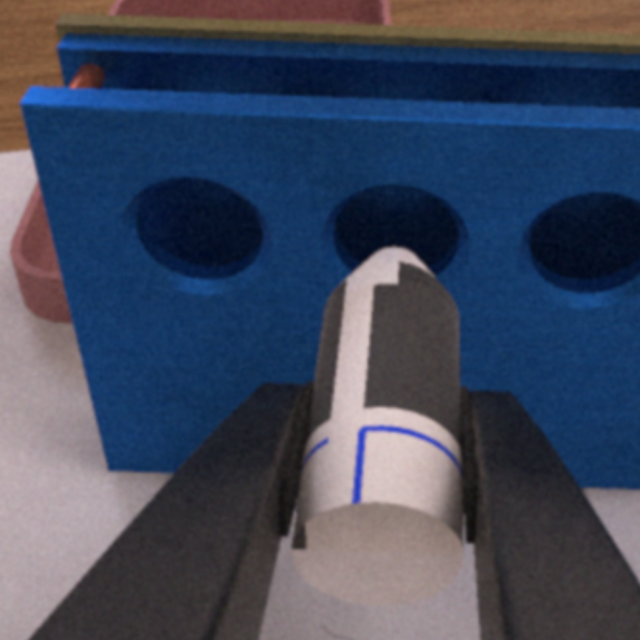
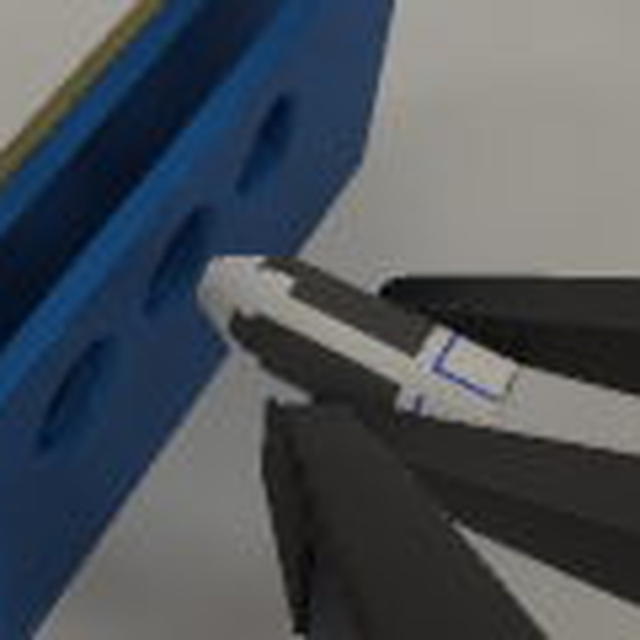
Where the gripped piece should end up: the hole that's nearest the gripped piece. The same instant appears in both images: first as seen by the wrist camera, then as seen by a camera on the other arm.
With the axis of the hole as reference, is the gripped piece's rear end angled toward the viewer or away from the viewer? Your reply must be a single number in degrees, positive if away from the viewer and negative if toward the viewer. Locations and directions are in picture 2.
0

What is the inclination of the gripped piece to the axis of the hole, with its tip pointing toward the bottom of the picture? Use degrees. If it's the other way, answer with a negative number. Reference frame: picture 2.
0
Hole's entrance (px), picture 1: [395, 245]
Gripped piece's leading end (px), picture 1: [394, 267]
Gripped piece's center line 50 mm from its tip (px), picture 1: [380, 500]
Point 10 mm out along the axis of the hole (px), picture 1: [393, 281]
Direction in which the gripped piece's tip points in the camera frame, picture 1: [0.02, -0.60, 0.80]
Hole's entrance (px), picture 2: [180, 265]
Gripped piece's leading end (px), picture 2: [208, 279]
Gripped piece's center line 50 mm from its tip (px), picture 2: [446, 399]
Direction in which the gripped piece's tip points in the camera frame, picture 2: [-0.84, -0.40, 0.36]
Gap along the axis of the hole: 0.63 cm
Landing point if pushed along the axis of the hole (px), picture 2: [180, 265]
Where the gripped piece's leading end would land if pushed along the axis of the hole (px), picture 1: [395, 245]
